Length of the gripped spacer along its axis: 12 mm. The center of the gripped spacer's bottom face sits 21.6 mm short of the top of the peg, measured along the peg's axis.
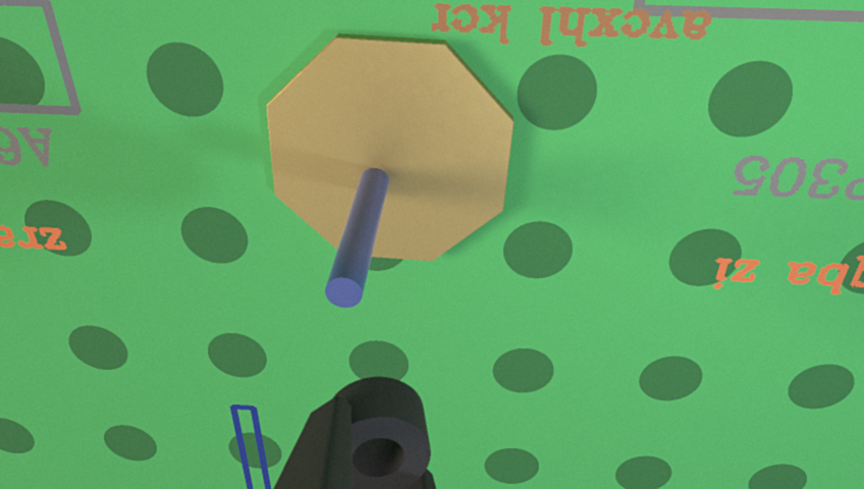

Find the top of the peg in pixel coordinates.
[343, 293]
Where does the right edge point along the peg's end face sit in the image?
[362, 297]
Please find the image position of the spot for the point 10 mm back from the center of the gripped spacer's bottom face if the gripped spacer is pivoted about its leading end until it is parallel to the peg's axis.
[368, 452]
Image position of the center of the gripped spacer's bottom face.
[375, 414]
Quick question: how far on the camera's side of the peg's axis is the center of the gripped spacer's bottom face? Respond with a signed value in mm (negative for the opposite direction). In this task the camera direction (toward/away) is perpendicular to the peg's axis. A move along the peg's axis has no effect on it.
-13
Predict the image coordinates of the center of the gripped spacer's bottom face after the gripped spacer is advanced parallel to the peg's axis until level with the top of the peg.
[386, 346]
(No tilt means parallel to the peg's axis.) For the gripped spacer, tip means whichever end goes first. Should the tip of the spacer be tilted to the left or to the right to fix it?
The tip should be tilted to the right.
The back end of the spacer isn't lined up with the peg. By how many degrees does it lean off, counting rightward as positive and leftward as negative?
+9°
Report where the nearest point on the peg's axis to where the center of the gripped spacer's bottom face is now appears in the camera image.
[325, 358]
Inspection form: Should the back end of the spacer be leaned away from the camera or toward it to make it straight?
The back end should be leaned 8° away from the camera.
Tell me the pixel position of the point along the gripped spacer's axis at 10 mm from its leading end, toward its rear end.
[377, 448]
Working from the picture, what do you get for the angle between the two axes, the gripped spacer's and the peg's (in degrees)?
12
